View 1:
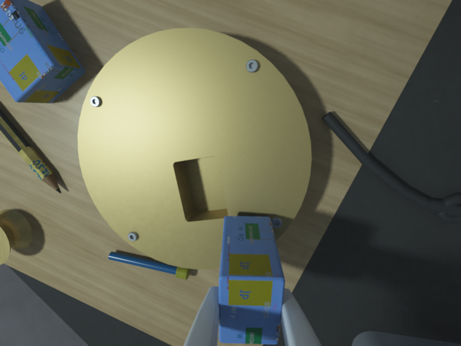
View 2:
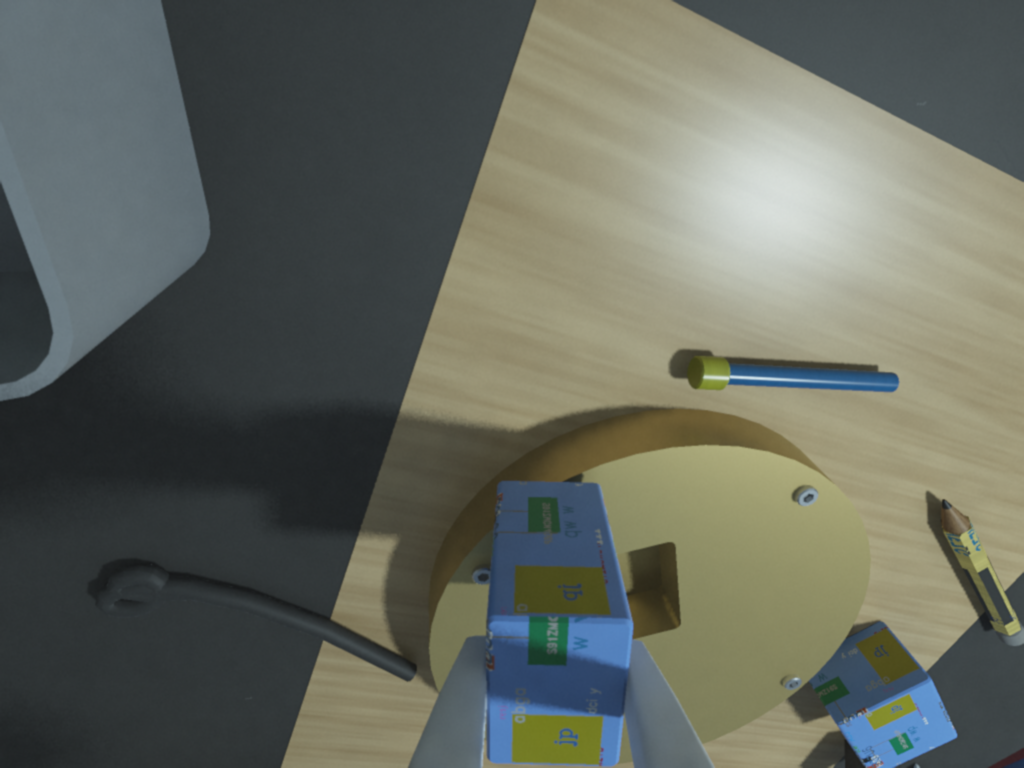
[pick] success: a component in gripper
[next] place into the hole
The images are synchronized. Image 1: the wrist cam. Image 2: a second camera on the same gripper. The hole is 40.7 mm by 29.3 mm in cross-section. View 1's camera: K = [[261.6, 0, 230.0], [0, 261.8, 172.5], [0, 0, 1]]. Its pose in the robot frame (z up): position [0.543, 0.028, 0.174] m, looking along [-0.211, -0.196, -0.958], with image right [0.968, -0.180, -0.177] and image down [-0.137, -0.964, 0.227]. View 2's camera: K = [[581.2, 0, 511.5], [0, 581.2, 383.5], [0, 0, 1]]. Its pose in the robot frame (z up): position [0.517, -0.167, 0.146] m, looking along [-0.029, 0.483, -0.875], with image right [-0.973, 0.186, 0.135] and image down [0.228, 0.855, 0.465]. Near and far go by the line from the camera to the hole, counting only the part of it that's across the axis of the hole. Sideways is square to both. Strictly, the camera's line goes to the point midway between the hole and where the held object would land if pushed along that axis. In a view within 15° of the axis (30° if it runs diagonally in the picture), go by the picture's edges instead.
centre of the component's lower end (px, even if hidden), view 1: (246, 243)
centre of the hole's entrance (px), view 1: (200, 190)
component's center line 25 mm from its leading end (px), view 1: (247, 271)
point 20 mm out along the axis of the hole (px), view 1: (190, 200)
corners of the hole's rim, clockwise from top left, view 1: (172, 162), (216, 155), (228, 217), (185, 222)
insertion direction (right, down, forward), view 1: [0.18, -0.23, 0.96]
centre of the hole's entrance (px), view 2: (634, 597)
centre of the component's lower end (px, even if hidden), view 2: (546, 541)
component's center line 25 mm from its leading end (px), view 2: (550, 604)
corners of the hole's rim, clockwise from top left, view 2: (582, 562), (675, 540), (681, 627), (597, 648)
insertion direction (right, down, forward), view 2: [-0.14, -0.47, 0.87]
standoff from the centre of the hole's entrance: 4 mm
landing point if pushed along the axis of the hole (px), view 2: (544, 530)
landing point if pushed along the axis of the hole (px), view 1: (247, 239)

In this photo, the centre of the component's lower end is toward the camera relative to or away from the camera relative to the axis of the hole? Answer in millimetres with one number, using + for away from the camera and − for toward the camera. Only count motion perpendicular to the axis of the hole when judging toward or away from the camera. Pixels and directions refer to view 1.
15

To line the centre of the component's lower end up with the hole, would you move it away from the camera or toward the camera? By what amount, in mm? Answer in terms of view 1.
toward, 15 mm

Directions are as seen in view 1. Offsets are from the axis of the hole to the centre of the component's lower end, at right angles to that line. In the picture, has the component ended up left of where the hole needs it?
No

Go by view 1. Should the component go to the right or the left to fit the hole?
It should go to the left.

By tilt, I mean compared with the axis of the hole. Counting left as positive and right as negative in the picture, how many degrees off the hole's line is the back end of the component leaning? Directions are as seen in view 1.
-11°

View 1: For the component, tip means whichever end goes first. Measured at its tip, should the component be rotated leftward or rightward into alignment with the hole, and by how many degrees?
Rightward, 11°

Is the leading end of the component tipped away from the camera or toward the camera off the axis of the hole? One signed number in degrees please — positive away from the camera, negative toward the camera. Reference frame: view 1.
-3

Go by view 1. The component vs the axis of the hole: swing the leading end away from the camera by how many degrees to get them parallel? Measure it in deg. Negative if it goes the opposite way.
3

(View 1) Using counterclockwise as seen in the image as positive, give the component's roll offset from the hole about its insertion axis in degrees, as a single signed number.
-12
